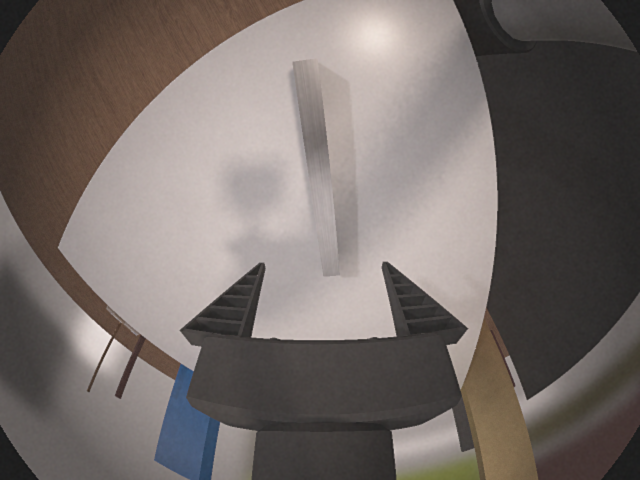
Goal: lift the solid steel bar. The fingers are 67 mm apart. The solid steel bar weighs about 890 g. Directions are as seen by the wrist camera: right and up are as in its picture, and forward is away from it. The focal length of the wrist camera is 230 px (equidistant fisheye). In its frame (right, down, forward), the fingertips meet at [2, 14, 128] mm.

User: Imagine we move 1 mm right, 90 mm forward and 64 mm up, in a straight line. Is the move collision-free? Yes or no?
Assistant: Yes

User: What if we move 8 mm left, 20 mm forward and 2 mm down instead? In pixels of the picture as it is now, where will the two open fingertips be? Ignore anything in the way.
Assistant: [260, 264] and [362, 264]

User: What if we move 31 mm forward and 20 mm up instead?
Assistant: [275, 232] and [370, 231]
